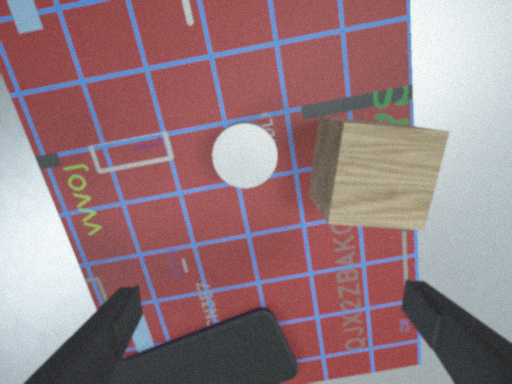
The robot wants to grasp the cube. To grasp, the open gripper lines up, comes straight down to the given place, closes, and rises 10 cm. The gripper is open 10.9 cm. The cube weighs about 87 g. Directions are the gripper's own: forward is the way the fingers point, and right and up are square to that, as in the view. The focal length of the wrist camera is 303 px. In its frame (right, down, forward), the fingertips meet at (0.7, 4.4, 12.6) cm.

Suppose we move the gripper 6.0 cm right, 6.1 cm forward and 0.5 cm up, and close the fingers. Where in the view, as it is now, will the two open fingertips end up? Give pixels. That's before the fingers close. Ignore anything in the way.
(274, 227) and (452, 224)

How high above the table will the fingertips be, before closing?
3.1 cm

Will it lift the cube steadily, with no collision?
No.

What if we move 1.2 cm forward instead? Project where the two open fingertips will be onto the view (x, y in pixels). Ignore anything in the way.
(150, 283) and (390, 278)

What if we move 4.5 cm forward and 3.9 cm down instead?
(174, 308) and (357, 304)

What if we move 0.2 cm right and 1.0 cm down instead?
(149, 319) and (404, 313)
